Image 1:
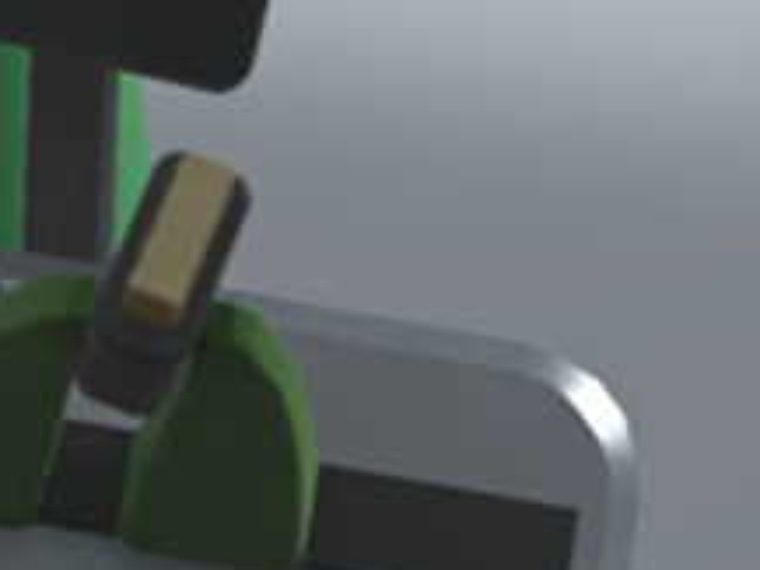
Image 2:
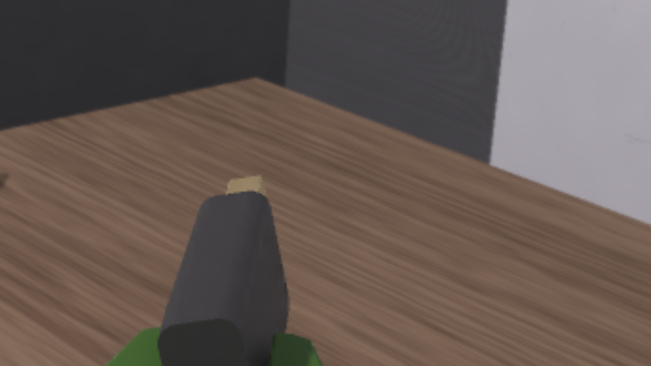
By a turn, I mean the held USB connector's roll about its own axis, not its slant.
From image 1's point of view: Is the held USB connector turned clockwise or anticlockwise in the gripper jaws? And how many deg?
clockwise, 12 degrees
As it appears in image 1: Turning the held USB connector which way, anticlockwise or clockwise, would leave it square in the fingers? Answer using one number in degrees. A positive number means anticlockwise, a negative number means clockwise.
12
